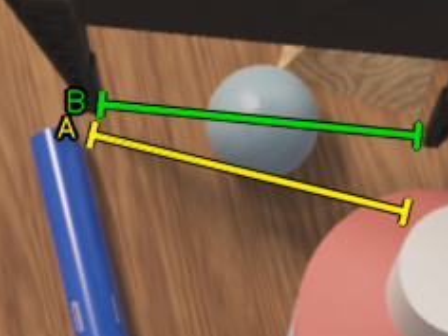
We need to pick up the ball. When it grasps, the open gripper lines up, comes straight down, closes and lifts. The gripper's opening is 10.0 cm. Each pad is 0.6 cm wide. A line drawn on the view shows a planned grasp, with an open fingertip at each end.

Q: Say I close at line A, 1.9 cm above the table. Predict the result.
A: It slips out as the fingers close.
